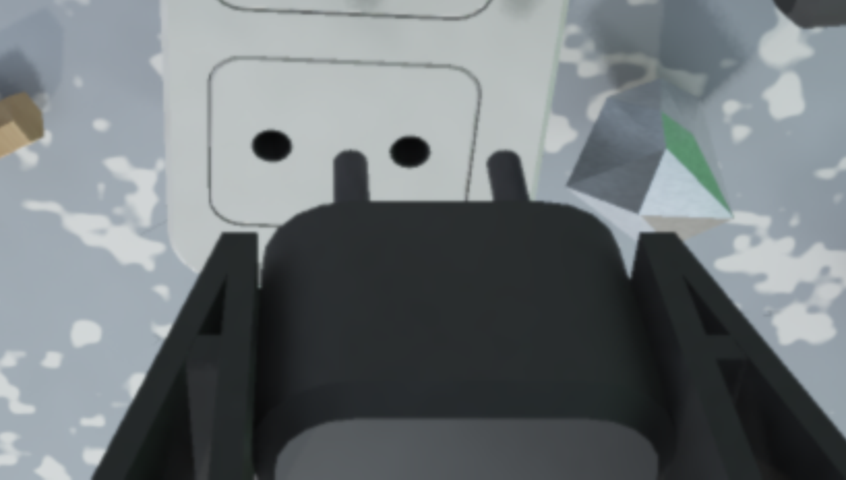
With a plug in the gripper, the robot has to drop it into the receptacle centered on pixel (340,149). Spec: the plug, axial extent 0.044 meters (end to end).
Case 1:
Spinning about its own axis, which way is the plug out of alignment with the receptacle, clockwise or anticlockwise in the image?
It's out anticlockwise.
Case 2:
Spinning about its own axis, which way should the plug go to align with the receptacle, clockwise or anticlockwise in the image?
It should go clockwise.
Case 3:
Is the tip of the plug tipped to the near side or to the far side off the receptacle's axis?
Near side
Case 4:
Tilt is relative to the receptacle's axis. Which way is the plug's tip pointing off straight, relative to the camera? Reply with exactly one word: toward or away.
toward
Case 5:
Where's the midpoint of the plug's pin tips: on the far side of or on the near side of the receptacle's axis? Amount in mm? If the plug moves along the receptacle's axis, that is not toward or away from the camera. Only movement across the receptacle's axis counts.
Near side, 7.5 mm
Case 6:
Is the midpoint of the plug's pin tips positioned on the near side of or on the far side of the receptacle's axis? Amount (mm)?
Near side, 7.5 mm
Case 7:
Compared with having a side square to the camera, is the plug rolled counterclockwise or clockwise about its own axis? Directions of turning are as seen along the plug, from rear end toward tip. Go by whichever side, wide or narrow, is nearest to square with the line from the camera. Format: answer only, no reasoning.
Clockwise
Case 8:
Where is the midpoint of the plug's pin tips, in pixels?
(426, 160)
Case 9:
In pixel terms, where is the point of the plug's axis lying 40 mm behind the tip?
(460, 434)
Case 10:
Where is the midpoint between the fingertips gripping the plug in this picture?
(443, 290)
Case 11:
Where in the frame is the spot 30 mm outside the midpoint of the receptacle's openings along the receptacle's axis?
(340, 310)
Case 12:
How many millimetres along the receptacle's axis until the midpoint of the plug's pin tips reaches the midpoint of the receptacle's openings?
12.6 mm
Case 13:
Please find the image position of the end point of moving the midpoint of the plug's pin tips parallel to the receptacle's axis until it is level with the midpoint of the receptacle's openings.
(420, 101)
